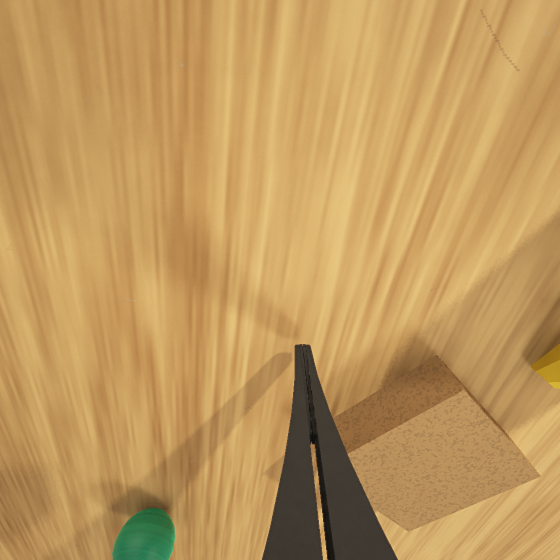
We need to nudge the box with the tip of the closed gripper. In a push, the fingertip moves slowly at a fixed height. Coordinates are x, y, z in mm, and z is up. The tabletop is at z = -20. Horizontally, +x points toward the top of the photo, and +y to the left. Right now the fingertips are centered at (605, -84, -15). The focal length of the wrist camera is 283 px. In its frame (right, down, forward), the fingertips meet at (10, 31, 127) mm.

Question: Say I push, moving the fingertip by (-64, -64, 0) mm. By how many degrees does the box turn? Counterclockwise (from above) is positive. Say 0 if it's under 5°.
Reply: 0

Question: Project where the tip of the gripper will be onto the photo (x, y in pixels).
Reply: (413, 439)

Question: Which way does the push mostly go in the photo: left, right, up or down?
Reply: right

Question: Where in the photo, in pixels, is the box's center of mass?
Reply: (421, 452)
